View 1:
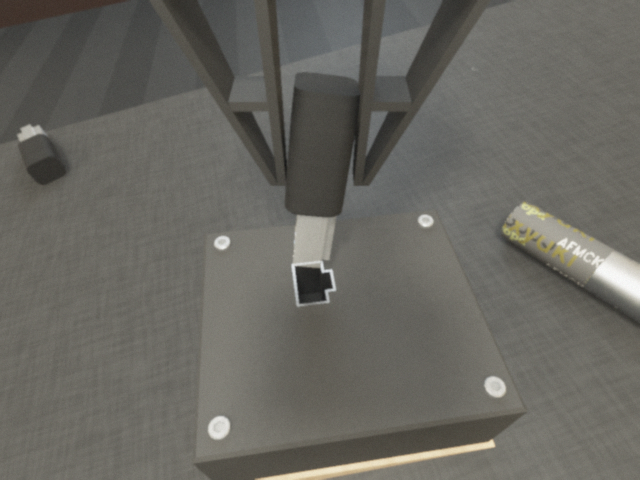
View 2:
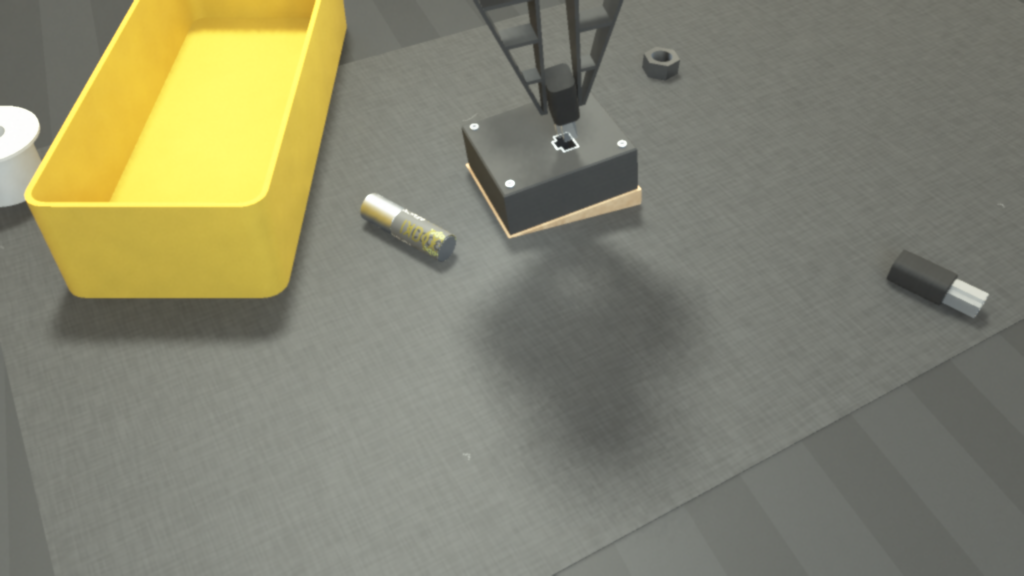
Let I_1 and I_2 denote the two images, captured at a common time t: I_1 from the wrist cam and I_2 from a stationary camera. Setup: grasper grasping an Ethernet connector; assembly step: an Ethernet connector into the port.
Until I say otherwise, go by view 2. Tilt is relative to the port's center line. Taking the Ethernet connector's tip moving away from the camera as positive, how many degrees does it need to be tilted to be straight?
-16°

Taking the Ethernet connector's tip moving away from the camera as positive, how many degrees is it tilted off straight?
16°

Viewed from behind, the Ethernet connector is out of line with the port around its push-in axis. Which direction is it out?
Clockwise

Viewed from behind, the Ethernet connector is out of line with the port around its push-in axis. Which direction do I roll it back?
Counterclockwise

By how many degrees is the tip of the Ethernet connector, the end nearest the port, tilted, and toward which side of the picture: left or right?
3° to the right

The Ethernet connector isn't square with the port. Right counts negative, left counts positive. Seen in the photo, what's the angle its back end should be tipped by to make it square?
-3°

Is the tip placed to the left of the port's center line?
No

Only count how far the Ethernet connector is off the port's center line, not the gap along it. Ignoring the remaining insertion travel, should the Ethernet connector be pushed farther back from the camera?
Yes.

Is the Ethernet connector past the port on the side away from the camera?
No
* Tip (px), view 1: (306, 252)
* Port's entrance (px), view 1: (310, 282)
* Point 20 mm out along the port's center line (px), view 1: (308, 233)
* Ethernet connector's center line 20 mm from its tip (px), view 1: (315, 181)
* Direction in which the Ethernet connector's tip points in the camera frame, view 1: [-0.11, 0.81, 0.57]
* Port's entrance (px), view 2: (565, 141)
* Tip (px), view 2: (567, 130)
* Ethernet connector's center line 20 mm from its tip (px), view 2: (563, 106)
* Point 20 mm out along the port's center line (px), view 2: (563, 109)
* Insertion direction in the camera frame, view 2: [0.11, 0.66, 0.74]
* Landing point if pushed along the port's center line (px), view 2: (568, 145)
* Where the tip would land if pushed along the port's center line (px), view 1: (307, 273)

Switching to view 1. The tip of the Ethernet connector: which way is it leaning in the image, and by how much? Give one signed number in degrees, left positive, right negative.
7°

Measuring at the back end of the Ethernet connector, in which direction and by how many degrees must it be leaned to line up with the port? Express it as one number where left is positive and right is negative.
+7°

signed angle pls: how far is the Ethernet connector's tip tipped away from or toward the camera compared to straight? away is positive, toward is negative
-15°
